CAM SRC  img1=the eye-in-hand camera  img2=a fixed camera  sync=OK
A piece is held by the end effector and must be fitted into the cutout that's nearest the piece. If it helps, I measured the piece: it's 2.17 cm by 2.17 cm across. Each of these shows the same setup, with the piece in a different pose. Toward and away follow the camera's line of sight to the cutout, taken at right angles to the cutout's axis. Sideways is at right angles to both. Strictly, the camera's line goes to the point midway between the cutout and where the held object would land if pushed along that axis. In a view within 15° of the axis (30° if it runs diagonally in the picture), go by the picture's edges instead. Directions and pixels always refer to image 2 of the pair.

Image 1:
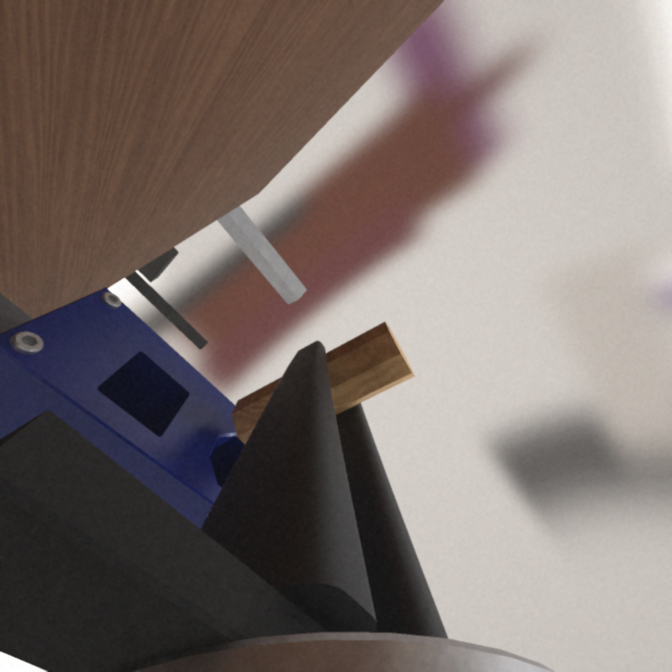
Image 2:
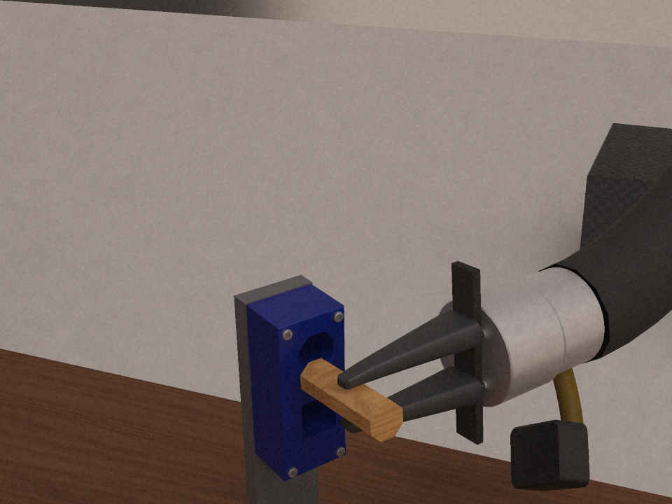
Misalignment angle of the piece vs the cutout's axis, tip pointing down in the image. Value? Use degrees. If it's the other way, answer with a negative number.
+4
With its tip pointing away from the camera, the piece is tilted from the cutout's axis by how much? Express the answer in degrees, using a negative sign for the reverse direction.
+4
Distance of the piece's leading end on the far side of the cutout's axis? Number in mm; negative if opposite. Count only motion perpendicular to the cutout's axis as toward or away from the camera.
-0.2
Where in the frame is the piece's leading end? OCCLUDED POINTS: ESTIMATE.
[316, 376]
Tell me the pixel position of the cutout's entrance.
[317, 353]
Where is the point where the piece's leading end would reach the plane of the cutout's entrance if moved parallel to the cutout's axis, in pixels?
[305, 368]
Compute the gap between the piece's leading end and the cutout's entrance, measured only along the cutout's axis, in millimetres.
11.4 mm

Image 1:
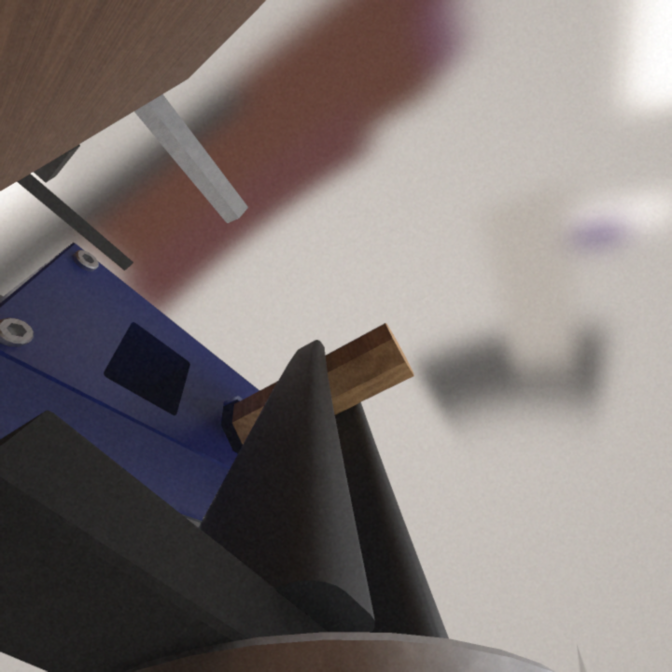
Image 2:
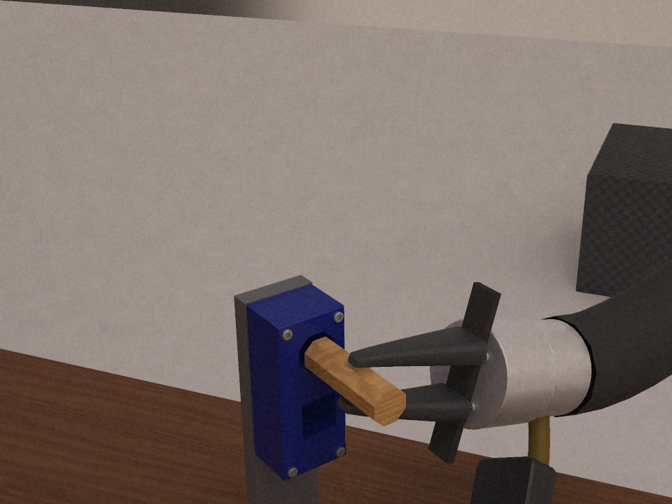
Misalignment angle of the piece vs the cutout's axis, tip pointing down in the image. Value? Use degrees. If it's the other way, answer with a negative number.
0
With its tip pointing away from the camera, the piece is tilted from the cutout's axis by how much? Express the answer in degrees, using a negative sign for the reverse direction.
0
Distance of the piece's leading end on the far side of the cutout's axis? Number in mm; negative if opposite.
-0.5
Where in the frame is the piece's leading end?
[319, 354]
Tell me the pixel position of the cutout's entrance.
[317, 353]
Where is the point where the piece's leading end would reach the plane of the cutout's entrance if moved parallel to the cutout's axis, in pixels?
[317, 352]
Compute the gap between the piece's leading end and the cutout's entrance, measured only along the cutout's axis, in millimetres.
2.7 mm

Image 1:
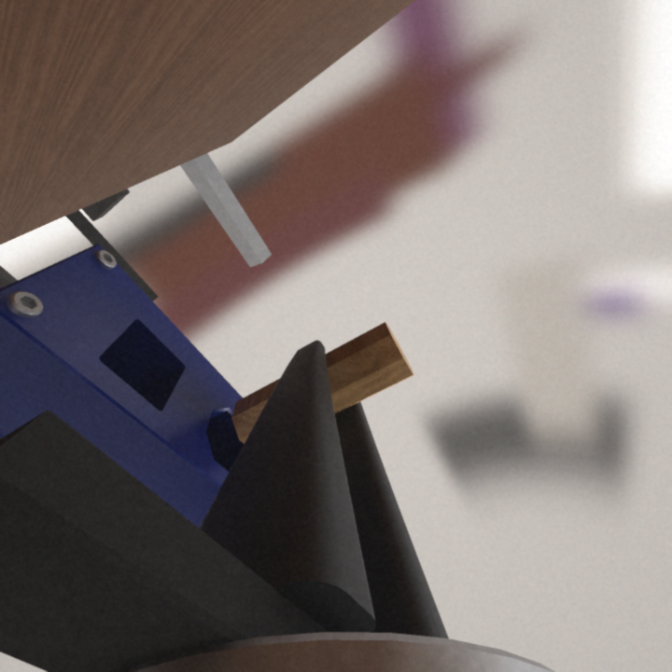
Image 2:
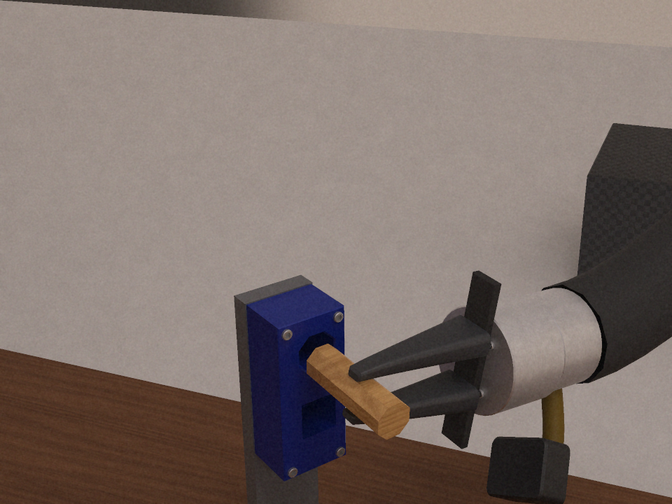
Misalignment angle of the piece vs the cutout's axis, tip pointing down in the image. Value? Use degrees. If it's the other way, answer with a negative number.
-2
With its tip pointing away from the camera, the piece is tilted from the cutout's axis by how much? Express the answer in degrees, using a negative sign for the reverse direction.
-3
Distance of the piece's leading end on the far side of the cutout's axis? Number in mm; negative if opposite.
-2.3
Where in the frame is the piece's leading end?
[321, 361]
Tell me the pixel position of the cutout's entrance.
[317, 353]
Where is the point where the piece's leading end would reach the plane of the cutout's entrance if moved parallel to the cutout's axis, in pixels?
[313, 354]
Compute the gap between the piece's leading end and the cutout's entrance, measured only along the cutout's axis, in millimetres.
9.3 mm

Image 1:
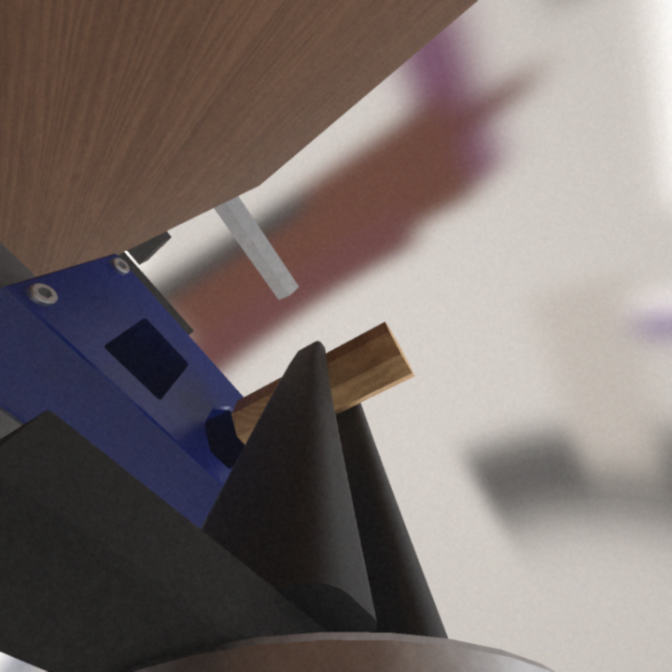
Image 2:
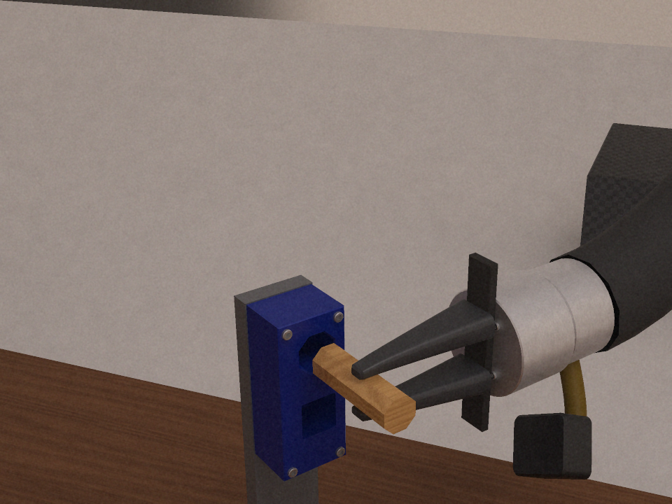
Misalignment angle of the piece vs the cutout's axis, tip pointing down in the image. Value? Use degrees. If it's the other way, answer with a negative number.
0
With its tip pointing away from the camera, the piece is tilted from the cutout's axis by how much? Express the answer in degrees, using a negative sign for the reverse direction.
0
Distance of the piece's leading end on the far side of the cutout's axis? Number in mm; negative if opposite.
0.0
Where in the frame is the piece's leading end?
[327, 361]
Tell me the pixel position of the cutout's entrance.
[317, 353]
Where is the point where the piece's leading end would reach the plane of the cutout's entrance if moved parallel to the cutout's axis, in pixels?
[317, 353]
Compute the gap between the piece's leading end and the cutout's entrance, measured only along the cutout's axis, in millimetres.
11.2 mm

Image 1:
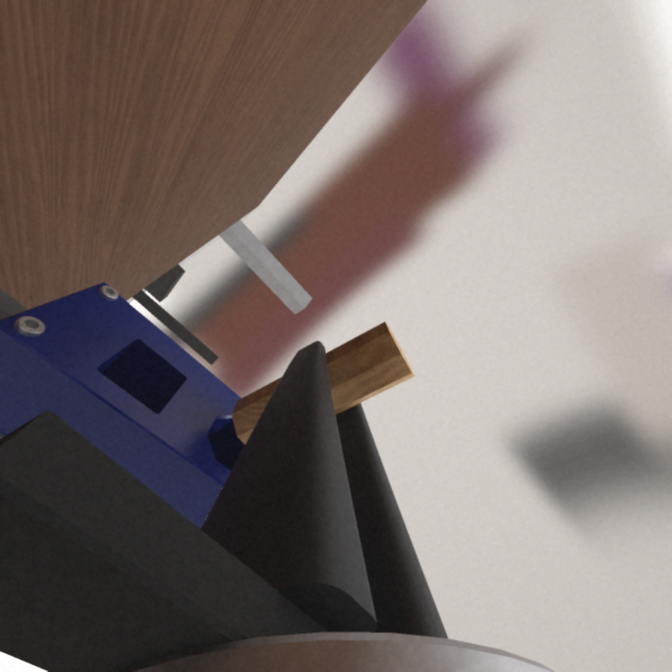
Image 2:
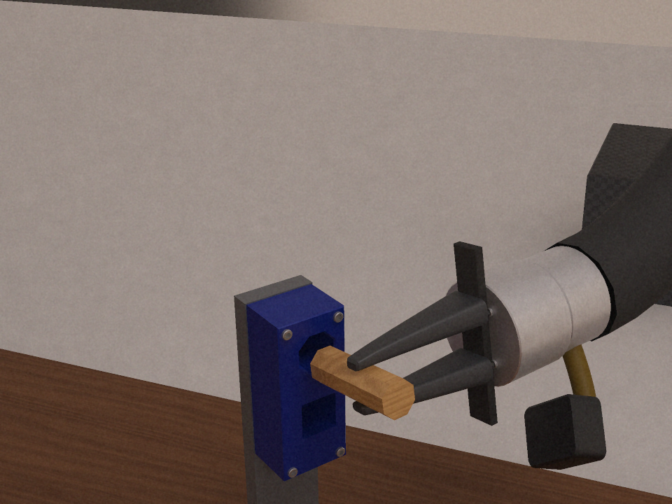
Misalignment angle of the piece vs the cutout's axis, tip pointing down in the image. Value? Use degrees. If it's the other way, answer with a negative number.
+7
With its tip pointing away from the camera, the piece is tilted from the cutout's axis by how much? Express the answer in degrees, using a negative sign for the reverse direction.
+7
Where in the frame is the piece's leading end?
[326, 364]
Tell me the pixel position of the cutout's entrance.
[317, 353]
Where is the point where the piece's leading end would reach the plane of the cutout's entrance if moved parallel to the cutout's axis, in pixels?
[316, 356]
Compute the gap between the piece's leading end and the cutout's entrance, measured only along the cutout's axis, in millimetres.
10.9 mm

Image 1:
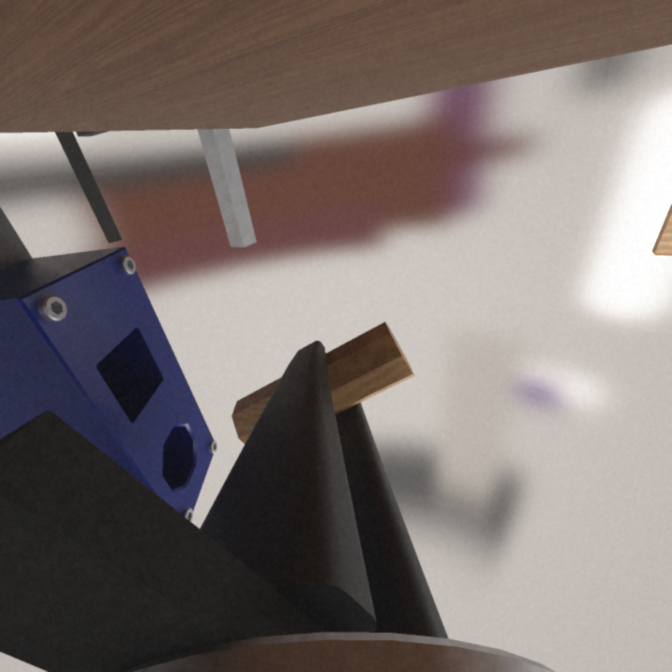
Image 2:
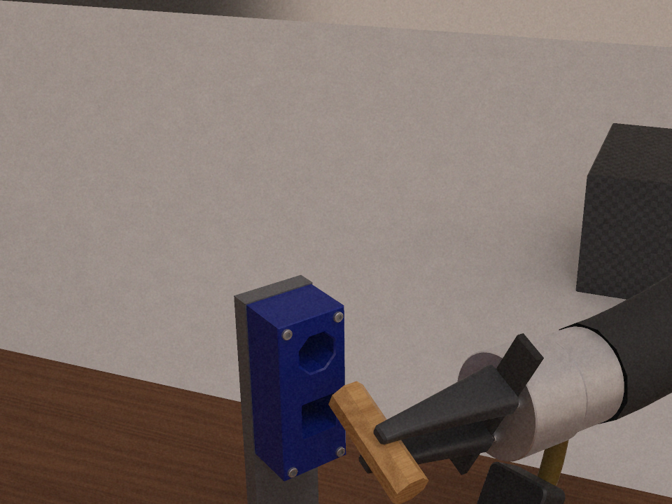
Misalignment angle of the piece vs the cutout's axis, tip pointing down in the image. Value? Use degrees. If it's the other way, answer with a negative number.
-17
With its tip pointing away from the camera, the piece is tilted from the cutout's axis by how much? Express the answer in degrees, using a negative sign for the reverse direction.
-17
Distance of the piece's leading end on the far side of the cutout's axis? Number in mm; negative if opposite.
+6.6
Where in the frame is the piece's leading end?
[345, 394]
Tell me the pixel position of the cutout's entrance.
[317, 353]
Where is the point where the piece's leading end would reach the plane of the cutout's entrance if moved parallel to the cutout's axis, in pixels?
[314, 370]
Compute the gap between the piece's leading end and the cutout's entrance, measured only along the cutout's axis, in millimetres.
32.9 mm
